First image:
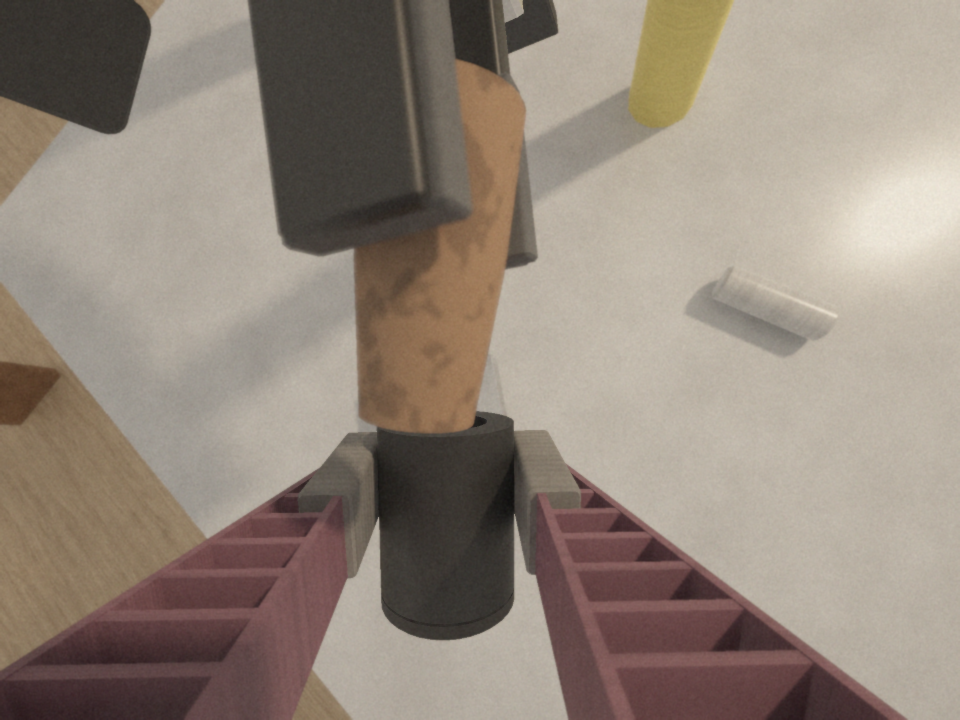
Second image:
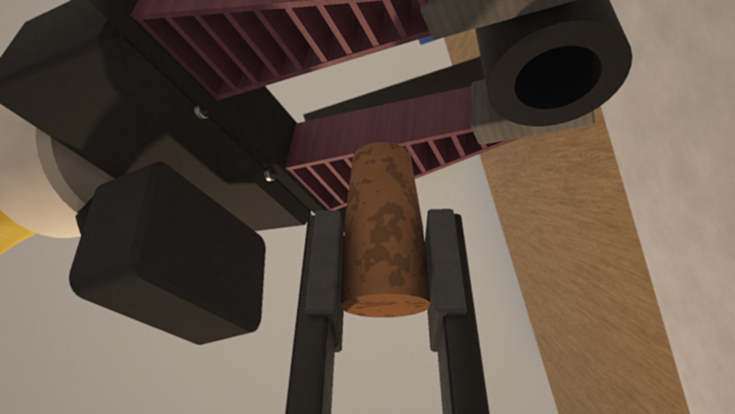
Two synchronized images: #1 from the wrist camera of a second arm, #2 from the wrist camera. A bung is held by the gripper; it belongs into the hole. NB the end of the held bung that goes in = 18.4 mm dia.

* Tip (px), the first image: (417, 417)
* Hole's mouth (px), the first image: (446, 421)
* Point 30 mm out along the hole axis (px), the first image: (444, 292)
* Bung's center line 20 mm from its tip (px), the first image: (431, 259)
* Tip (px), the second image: (381, 158)
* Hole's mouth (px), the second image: (557, 79)
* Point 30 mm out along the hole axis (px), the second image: (589, 185)
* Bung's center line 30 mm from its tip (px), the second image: (384, 272)
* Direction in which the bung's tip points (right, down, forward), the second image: [-0.01, -0.89, 0.45]
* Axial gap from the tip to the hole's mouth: 9.1 mm
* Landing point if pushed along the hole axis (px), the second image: (381, 131)
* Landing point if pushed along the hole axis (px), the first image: (418, 486)
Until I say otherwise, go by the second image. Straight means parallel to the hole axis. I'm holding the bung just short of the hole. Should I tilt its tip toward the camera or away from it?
Away from the camera.
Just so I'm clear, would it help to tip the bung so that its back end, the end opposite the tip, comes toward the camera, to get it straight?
Yes
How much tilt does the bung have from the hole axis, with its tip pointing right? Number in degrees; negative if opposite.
1
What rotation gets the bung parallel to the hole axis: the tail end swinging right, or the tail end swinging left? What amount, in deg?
Right, 1°
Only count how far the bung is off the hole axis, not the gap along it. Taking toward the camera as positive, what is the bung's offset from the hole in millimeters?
-6.6 mm
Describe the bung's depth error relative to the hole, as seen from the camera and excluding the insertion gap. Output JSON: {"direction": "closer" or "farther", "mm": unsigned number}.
{"direction": "farther", "mm": 6.6}
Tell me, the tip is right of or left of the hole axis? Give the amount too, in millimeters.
Left, 43.6 mm
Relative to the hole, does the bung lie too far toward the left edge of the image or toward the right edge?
It lies too far toward the left edge.
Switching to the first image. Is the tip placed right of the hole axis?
No
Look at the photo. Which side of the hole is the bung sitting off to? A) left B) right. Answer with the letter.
A
